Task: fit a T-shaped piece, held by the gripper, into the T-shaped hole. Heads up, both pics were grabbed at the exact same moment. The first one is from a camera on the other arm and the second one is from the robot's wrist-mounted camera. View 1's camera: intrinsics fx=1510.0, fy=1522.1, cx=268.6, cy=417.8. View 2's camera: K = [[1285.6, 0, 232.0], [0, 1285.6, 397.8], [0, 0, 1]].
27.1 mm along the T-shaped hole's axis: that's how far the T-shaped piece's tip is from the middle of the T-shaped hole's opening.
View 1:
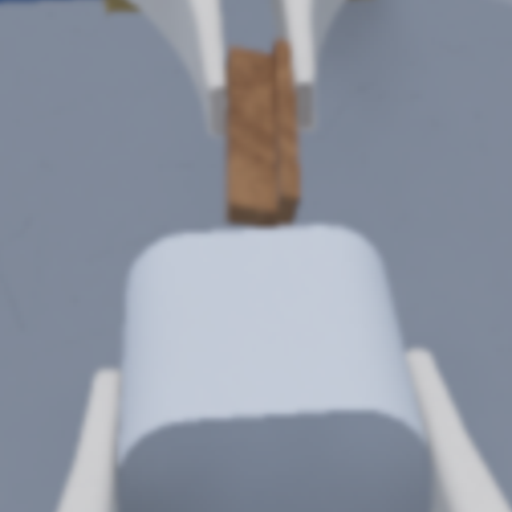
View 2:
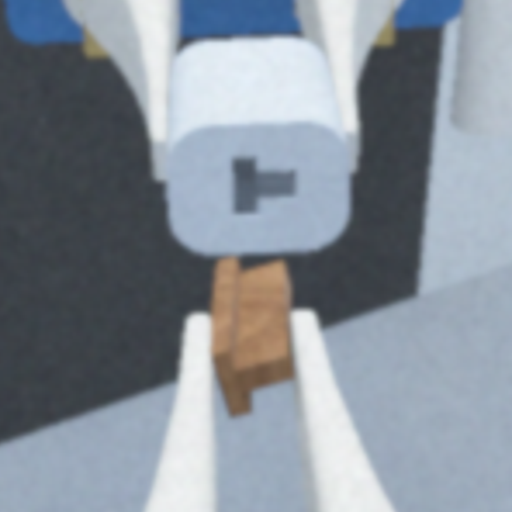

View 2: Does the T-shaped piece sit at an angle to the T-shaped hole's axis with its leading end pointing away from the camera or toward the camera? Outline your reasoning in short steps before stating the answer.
If it were straight, the T-shaped piece would be seen about 30° from end-on
It's seen about 17° from end-on
Its tail end leans 30 - 17 = 13° toward the camera, so its leading end points away from the camera
Answer: Away
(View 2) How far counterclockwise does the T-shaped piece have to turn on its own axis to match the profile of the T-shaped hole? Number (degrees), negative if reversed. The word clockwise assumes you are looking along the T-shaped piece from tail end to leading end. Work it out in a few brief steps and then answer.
Across its leading end, its midline runs from [227, 288] to [286, 271]
Matched to the T-shaped hole, that would run from [225, 281] to [287, 279]
So it's rolled about 15° counterclockwise
Answer: -15
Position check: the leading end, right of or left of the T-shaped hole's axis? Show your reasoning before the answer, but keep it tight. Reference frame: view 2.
Leading end at [256, 280], T-shaped hole at [264, 186]
Gap along the axis ≈ 27.1 mm
Pushed straight in, it lands at [249, 194]
Its miss has a component of 15.9 px left
Scale that way ≈ 6.42 px/mm
Offset = 15.9 / 6.42 = 2.5 mm
Answer: Left
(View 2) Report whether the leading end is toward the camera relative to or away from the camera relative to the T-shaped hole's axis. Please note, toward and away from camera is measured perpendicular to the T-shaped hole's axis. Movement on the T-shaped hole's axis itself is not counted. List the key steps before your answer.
View 2: leading end at [256, 280], T-shaped hole at [264, 186]
View 1: leading end at [260, 219], T-shaped hole at [249, 317]
Let g be the gap along the axis, d the offset away from view 2's camera, and s the offset to the right in view 2
s ≈ -2.5 mm
In view 2 it looks 12.7 mm out along the axis: 0.43 g + 0.9 d + 0.01 s = 12.7
In view 1 it looks 12.0 mm out along the axis: 0.49 g - 0.87 d + 0.08 s = 12.0
Solving: g = 27.1 mm, d = 1.2 mm
Answer: Away
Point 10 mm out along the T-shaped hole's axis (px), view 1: [246, 275]
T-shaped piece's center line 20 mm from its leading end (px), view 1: [258, 127]
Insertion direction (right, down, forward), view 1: [0.05, 0.54, -0.84]
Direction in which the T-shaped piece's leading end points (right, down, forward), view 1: [0.02, 0.71, -0.70]
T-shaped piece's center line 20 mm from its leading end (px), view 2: [255, 328]
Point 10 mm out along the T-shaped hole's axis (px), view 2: [267, 215]
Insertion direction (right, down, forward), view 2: [-0.03, -0.57, 0.82]
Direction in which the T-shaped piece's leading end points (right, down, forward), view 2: [0.02, -0.38, 0.92]
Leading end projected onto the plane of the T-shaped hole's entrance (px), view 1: [272, 326]
